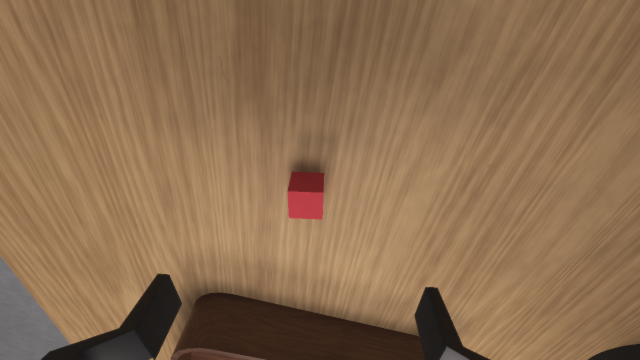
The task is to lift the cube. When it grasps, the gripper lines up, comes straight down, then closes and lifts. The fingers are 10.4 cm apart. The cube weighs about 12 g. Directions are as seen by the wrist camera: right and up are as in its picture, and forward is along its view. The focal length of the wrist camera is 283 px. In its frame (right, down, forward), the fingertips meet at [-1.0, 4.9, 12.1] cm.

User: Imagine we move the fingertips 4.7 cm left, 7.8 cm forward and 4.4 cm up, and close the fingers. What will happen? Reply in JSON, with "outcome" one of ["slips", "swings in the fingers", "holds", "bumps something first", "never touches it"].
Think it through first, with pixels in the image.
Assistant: Open fingertips: [165, 184] and [313, 190]
Their height above the table: 1.2 cm
Way in: a finger hits the cube at [312, 191].
Answer: {"outcome": "bumps something first"}

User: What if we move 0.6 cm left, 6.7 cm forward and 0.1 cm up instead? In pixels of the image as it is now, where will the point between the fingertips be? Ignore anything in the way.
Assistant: [296, 252]

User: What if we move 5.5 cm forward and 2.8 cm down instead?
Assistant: [304, 304]

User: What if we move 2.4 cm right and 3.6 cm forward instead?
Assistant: [344, 268]

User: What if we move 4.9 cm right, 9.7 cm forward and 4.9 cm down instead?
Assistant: [370, 308]
